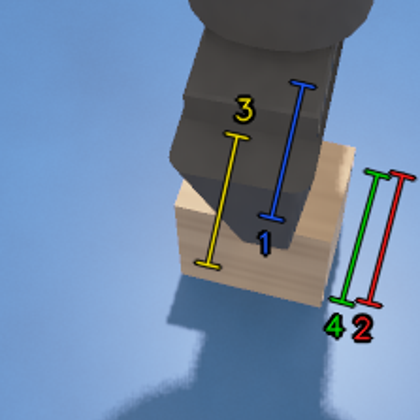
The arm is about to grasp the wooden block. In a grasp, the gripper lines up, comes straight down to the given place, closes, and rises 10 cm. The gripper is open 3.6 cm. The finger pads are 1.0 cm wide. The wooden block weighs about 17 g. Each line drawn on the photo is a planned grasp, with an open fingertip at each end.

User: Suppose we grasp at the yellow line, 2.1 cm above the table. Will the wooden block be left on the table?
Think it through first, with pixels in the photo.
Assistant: Open fingertips: (207, 264) and (237, 136)
Way in: clear.
The fingers overlap it by 1.0 cm from their tips.
Width at the pads: 2.5 cm
Once gripped, the pads press on it head-on.
Weight: about 17 g
Center of mass: (265, 213), 1.0 cm horizontally from the middle of where it's gripped
The pads can hold that.
Answer: No.
